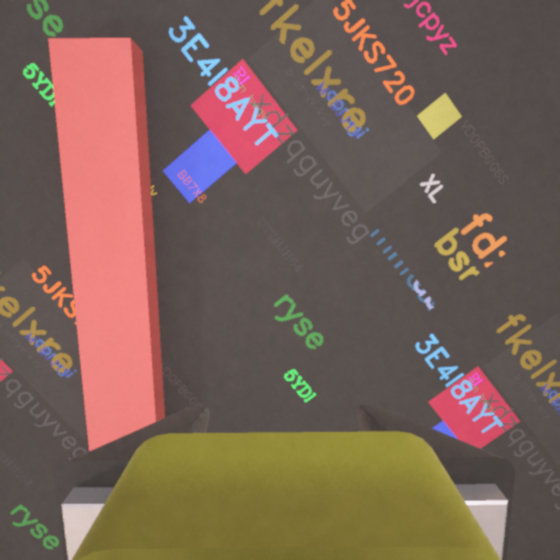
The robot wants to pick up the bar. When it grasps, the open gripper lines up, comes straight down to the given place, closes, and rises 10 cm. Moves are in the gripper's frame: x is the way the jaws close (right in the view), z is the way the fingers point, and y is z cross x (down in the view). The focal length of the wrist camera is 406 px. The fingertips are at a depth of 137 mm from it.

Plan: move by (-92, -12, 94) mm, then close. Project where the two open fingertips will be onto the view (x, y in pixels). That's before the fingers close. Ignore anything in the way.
(73, 310) and (162, 309)

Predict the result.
It's held firmly, and lifts cleanly.
